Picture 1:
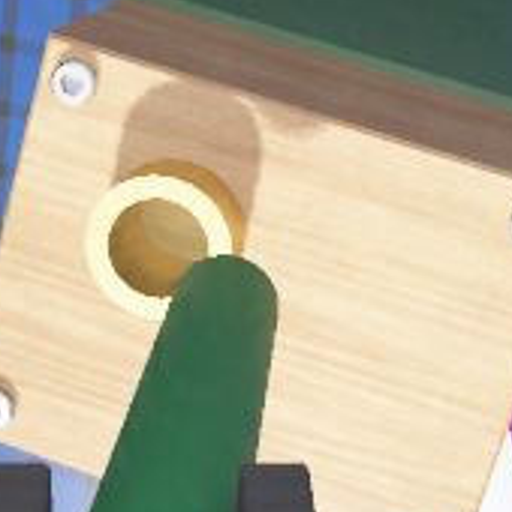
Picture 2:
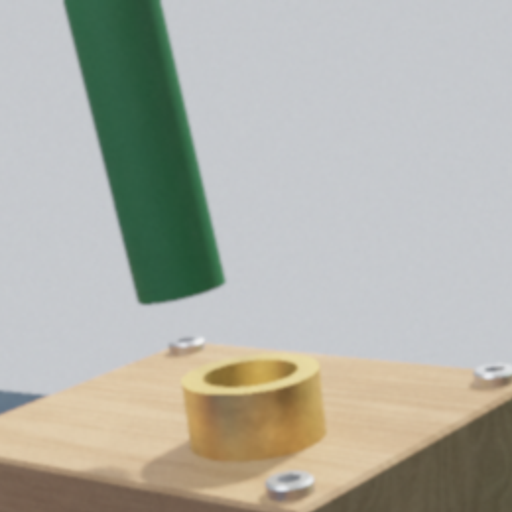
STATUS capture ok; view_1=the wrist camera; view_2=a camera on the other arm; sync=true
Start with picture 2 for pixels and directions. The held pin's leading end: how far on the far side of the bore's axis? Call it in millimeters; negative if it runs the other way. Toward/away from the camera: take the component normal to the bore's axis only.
8.4
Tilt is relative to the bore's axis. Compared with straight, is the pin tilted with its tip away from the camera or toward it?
It's tilted with its tip toward the camera.
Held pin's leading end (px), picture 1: (225, 306)
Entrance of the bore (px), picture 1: (158, 248)
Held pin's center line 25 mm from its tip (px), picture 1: (206, 377)
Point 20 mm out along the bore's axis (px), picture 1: (118, 293)
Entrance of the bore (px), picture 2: (250, 373)
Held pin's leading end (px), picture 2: (181, 291)
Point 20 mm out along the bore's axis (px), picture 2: (233, 234)
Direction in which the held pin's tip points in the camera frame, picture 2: [0.22, 0.93, 0.28]
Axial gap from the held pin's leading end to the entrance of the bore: 11.1 mm
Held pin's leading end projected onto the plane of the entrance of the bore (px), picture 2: (191, 365)
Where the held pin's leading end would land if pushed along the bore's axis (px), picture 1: (241, 279)
